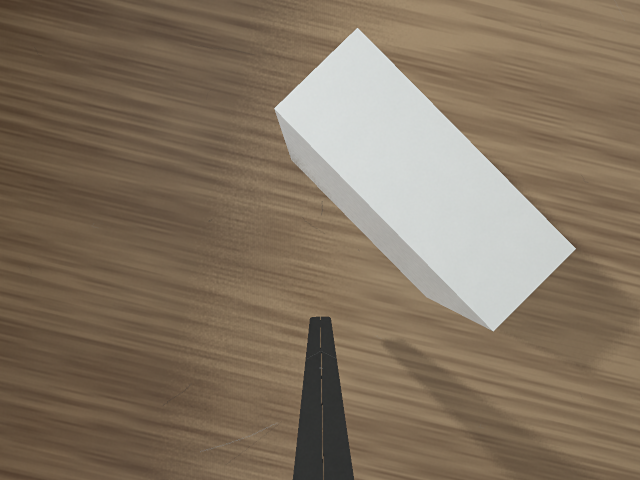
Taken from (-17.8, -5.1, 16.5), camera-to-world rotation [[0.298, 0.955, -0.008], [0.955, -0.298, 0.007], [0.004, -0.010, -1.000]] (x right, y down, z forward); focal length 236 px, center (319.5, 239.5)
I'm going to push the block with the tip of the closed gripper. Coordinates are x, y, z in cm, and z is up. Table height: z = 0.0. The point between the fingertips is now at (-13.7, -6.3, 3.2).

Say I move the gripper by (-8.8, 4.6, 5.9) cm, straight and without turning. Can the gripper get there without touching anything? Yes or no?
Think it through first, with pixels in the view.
Path of the gripper's tip: (320, 319) to (378, 66)
Height above the table: 3.2 cm to 9.1 cm
Nothing is in the way.
Answer: Yes

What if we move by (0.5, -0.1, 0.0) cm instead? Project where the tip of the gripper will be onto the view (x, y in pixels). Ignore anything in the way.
(321, 328)

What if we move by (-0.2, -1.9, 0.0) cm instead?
(286, 325)

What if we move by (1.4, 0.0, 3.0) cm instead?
(330, 373)
